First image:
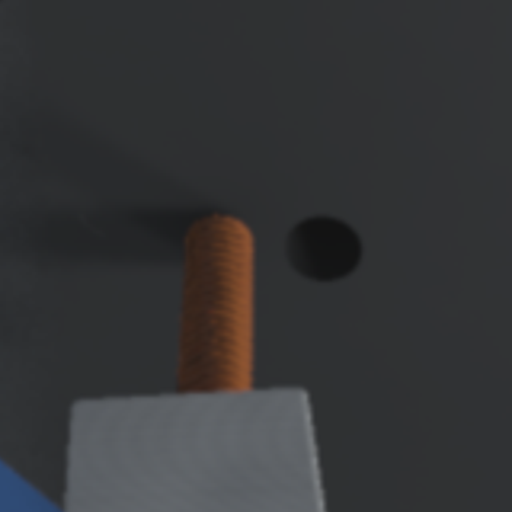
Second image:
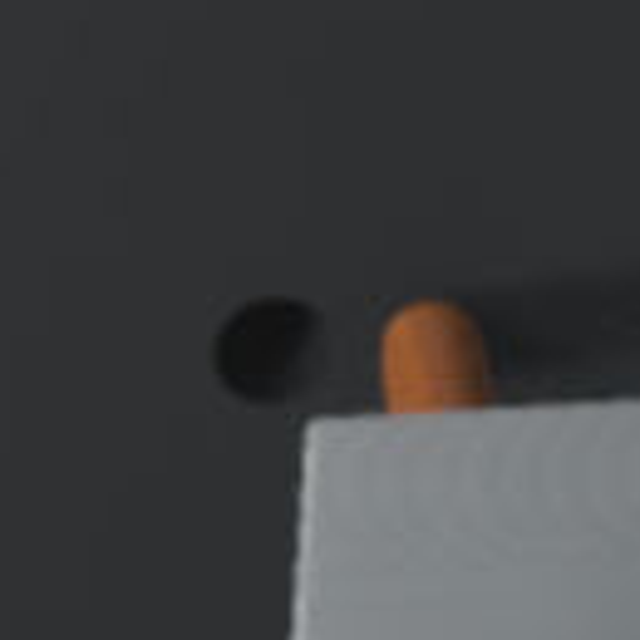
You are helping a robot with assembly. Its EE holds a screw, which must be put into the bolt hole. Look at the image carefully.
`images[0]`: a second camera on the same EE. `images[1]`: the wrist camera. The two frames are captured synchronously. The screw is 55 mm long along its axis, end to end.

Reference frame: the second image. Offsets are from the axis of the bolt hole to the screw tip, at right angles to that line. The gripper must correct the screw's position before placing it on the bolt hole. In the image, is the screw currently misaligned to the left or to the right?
To the right
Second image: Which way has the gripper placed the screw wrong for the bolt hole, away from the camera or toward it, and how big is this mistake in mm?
Away from the camera, 3.1 mm.
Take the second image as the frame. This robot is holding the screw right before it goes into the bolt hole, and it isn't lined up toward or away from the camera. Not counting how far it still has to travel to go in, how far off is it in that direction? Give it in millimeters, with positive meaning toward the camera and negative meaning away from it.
-3.1 mm
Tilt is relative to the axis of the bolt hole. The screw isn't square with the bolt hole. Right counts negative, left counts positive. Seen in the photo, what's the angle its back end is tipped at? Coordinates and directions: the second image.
4°
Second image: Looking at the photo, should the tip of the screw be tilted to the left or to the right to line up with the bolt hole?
To the left.
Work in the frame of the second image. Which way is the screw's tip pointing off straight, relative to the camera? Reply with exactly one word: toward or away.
away
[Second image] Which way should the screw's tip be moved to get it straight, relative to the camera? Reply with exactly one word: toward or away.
toward
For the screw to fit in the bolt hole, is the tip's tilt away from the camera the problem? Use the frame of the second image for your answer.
Yes
